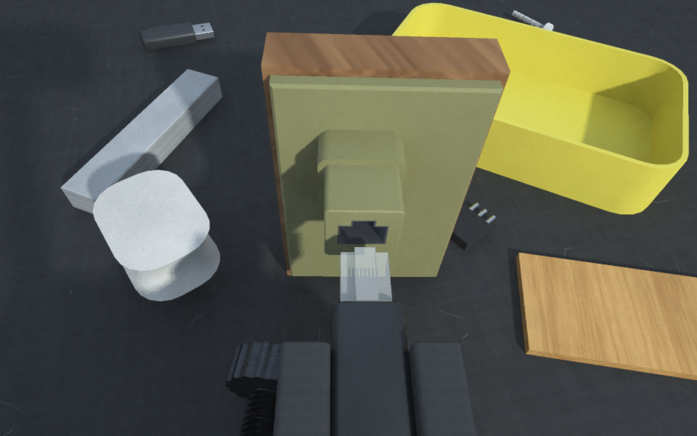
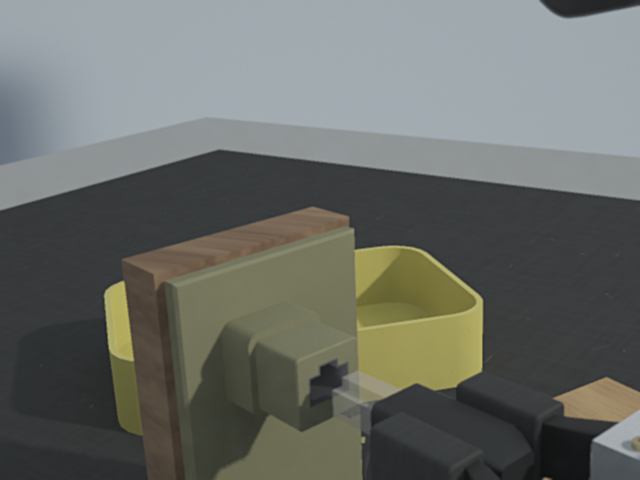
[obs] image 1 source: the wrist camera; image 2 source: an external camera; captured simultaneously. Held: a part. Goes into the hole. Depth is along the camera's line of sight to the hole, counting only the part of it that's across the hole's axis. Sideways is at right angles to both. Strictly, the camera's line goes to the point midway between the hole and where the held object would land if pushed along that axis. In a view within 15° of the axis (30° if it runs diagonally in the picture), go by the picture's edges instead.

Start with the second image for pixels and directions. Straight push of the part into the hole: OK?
Yes. It's lined up and straight, so slide it straight in.
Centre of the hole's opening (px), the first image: (362, 235)
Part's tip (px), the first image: (363, 259)
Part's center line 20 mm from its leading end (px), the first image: (366, 334)
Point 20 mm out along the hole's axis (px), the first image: (365, 304)
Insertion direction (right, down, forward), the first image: [-0.02, -0.78, 0.62]
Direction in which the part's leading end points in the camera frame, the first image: [-0.02, -0.78, 0.62]
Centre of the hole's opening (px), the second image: (329, 384)
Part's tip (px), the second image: (350, 394)
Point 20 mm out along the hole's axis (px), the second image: (387, 412)
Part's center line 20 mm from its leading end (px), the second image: (411, 424)
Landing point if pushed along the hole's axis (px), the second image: (329, 384)
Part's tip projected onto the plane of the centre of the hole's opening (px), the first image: (362, 235)
